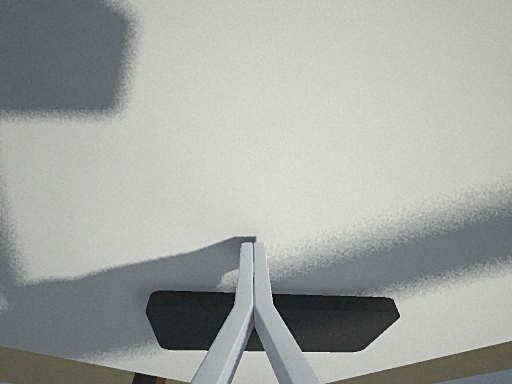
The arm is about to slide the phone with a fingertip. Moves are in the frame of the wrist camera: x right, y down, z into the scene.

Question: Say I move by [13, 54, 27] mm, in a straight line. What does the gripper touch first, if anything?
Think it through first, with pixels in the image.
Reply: Path of the gripper's tip: [253, 256] to [276, 336]
Height above the table: 5 mm to 21 mm
Nothing is in the way.
Answer: Nothing

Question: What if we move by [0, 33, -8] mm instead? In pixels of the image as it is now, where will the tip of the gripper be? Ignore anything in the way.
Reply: [252, 334]

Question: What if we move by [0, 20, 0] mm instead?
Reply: [253, 298]

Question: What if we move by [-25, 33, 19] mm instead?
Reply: [208, 306]

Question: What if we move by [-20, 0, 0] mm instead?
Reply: [211, 256]
